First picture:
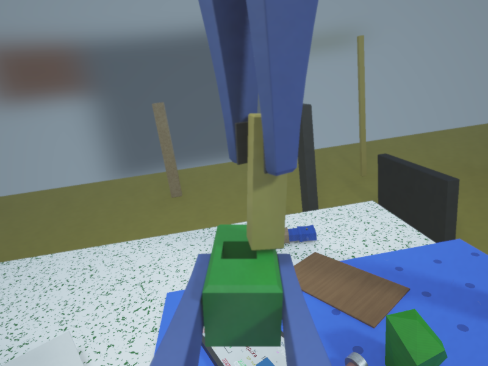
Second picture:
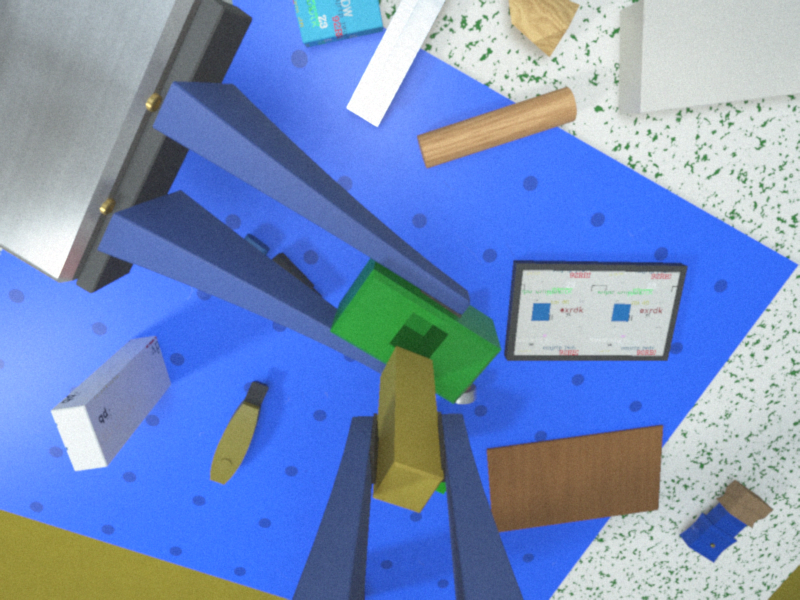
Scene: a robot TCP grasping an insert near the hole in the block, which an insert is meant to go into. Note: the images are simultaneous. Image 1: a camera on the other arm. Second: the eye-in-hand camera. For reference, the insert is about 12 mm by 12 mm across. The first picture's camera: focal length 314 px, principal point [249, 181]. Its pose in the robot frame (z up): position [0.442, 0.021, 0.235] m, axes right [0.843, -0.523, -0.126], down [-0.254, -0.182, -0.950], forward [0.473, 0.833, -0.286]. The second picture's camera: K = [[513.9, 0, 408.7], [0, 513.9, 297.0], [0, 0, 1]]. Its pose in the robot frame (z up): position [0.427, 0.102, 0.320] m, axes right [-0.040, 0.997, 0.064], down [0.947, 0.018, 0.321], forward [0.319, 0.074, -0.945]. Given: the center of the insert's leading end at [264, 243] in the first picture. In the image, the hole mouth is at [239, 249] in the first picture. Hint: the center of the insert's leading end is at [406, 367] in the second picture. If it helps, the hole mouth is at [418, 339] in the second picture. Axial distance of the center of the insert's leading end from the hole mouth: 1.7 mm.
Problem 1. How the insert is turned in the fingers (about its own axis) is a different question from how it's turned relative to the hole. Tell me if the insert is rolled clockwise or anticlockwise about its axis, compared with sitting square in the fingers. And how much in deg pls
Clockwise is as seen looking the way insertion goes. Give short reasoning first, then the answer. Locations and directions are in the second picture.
Across its tip, its midline runs from [389, 361] to [421, 373]
Square in the fingers, that would run from [388, 367] to [423, 366]
So it's rolled about 27° clockwise
Final answer: clockwise, 27 degrees
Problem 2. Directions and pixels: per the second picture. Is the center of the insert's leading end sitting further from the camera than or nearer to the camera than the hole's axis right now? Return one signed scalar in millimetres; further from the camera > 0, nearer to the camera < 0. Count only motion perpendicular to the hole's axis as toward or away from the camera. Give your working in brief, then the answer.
The second picture: tip at [406, 367], hole at [418, 339]
The first picture: tip at [264, 243], hole at [239, 249]
Let g be the gap along the axis, d the offset away from the second picture's camera, and s the offset to the right in the second picture
s ≈ -3.7 mm
In the second picture it looks 8.6 mm out along the axis: 0.48 g + 0.87 d + 0.02 s = 8.6
In the first picture it looks 2.2 mm out along the axis: 0.87 g + 0.26 d + 0.43 s = 2.2
Solving: g = 1.6 mm, d = 9.1 mm
Final answer: 9.1
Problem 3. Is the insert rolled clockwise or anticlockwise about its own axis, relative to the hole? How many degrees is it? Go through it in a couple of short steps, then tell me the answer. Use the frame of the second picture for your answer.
Across its tip, its midline runs from [389, 361] to [421, 373]
Matched to the hole, that would run from [391, 359] to [420, 375]
So it's rolled about 9° anticlockwise
Final answer: anticlockwise, 9 degrees
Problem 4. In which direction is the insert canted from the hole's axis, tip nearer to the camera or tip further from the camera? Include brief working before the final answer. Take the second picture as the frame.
Tip at [406, 367]
30 mm back along its center line: [406, 433]
If it were straight, that would be at [403, 430]
The difference has a component of 3.6 px further from the camera
At about 3.15 px/mm, that's 3.6 / 3.15 = 1.1 mm
Its tail end leans asin(1.1 / 30) = 2° that way, so its tip points nearer to the camera
Final answer: nearer
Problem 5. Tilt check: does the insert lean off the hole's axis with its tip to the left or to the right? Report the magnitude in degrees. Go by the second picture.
left, 2 degrees
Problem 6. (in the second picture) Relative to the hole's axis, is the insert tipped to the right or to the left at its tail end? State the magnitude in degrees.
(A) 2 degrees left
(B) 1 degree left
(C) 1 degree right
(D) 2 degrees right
D
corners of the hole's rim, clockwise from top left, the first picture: [223, 241], [256, 241], [257, 259], [220, 259]
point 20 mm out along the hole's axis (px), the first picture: [238, 200]
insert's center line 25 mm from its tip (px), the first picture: [266, 180]
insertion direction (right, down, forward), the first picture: [0.00, 0.95, 0.30]
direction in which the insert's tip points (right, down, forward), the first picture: [-0.01, 0.97, 0.26]
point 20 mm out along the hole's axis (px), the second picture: [418, 375]
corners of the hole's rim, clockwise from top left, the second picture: [413, 312], [449, 334], [424, 364], [388, 343]
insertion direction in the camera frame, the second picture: [0.02, -0.41, 0.91]
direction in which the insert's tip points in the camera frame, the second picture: [-0.01, -0.45, 0.89]
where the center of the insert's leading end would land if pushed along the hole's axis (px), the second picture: [406, 364]
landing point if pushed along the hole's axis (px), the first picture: [264, 247]
